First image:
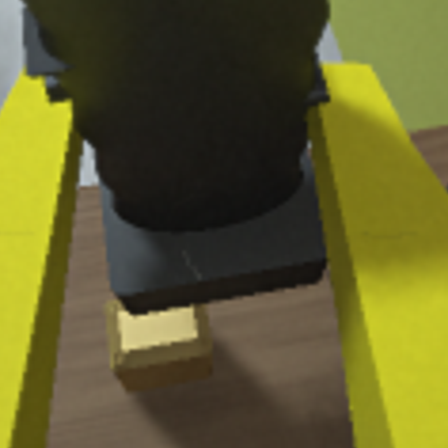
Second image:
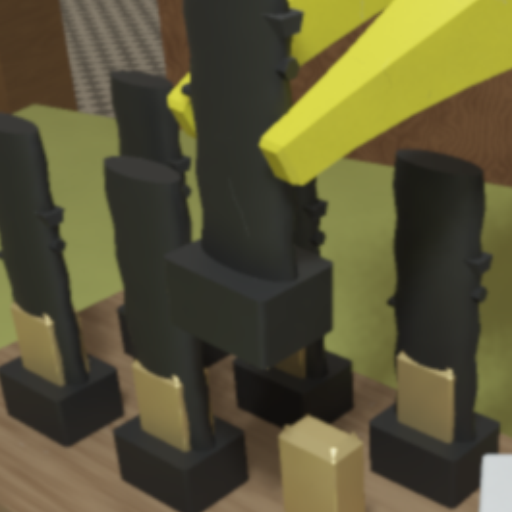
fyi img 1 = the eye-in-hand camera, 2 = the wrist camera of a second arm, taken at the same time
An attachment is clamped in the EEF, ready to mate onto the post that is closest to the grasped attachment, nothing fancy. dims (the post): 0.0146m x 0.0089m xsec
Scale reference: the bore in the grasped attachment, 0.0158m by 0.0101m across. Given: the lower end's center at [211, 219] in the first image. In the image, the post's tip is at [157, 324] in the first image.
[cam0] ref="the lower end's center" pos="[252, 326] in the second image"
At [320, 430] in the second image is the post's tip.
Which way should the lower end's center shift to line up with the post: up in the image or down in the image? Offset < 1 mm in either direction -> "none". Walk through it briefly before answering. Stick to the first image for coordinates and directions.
Lower end at [211, 219], post at [157, 324]
Gap along the axis ≈ 23.2 mm
Pushed straight on, it lands at [210, 261]
Its miss has a component of 62.9 px up in the image
Scale that way ≈ 7.66 px/mm
Offset = 62.9 / 7.66 = 8.2 mm
Answer: Down

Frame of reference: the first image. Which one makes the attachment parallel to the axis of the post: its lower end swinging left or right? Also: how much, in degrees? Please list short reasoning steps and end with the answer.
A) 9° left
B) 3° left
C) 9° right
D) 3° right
Lower end at [211, 219]
50 mm back along its center line: [189, 56]
If it were straight, that would be at [218, 50]
The difference has a component of 28.6 px left
At about 12.6 px/mm, that's 28.6 / 12.6 = 2.3 mm
Its top leans asin(2.3 / 50) = 3° that way, so its lower end points right
Answer: B

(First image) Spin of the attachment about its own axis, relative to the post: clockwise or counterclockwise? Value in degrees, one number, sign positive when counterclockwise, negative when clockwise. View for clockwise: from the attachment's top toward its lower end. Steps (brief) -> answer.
Across its lower end, its midline runs from [116, 236] to [306, 202]
Matched to the post, that would run from [116, 237] to [306, 201]
So it's rolled about 0°
Answer: 0

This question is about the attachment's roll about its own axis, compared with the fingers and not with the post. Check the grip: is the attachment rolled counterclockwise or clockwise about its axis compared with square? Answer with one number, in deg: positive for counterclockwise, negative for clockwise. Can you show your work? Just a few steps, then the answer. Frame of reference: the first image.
Across its lower end, its midline runs from [116, 236] to [306, 202]
Square in the fingers, that would run from [115, 220] to [309, 218]
So it's rolled about 9° counterclockwise
Answer: 9

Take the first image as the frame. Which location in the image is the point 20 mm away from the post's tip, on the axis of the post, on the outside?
[150, 297]

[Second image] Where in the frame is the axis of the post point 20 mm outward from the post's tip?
[315, 341]

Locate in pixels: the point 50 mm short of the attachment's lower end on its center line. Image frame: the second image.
[237, 50]

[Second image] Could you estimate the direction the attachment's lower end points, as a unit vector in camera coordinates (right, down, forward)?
[-0.03, 0.81, 0.58]

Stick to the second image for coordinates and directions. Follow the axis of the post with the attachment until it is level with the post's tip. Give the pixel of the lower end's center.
[261, 431]
